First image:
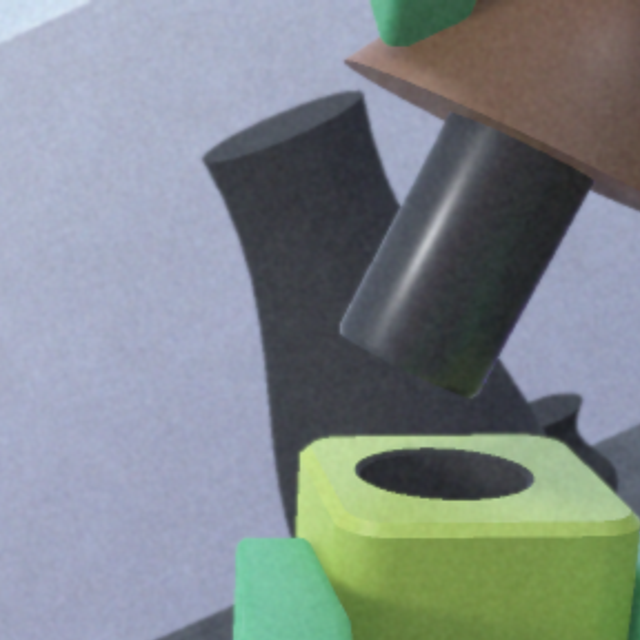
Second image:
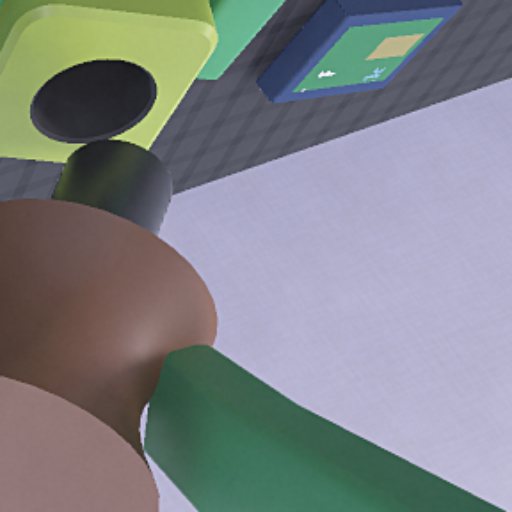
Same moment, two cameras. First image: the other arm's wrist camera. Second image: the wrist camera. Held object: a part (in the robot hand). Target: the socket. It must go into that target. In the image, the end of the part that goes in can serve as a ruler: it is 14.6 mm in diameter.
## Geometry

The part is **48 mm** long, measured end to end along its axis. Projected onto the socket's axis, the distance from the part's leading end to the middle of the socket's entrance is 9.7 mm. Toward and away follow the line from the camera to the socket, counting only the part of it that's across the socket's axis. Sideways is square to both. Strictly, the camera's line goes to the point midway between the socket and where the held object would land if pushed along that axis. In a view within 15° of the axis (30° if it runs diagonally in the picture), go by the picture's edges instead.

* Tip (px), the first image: [405, 364]
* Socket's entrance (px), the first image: [443, 472]
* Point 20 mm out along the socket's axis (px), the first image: [460, 262]
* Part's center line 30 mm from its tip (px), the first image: [565, 65]
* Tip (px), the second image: [119, 177]
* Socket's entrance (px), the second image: [93, 103]
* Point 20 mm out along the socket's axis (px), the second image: [116, 221]
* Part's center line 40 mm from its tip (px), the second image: [26, 411]
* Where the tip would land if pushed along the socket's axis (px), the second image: [107, 122]
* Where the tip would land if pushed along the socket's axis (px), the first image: [398, 462]
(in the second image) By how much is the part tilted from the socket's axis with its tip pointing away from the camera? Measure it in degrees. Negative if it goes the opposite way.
10
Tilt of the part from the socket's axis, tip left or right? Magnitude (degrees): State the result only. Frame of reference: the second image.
Right, 23 degrees
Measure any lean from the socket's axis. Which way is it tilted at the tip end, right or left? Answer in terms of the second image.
right
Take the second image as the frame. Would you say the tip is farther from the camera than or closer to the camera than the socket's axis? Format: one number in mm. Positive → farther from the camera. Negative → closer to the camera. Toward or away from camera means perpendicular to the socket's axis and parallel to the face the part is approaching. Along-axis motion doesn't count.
5
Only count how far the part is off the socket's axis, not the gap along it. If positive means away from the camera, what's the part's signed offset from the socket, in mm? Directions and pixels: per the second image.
+5 mm
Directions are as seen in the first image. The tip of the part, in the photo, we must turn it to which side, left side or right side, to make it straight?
right
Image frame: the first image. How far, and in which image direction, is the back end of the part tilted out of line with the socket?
24° to the right
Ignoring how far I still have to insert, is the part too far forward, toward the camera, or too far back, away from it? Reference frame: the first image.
It's too far back.
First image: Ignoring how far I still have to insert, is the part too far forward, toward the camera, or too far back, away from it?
It's too far back.
